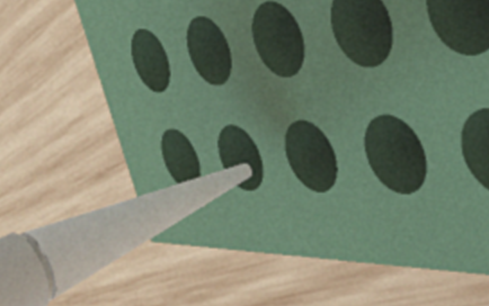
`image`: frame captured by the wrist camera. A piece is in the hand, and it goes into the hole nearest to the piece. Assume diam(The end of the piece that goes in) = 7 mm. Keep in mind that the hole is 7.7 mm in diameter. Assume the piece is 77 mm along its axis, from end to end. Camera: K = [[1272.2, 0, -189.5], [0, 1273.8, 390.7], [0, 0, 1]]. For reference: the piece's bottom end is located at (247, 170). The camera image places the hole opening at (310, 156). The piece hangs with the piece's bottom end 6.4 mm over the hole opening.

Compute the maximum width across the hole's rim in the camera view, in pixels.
77 px
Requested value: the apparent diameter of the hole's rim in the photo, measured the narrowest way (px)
46 px
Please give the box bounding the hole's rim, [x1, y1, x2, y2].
[284, 120, 337, 192]
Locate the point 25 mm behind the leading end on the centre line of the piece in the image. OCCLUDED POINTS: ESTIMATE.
(28, 270)
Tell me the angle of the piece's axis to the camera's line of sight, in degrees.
59 deg
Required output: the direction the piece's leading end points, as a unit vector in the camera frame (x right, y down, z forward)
[0.89, -0.41, 0.18]
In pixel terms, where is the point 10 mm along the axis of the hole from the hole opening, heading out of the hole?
(226, 195)
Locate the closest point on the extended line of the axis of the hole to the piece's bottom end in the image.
(257, 181)
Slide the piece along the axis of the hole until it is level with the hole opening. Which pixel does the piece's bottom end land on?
(300, 145)
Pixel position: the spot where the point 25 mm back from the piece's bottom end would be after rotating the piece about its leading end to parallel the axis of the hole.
(28, 270)
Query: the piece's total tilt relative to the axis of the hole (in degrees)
0 deg
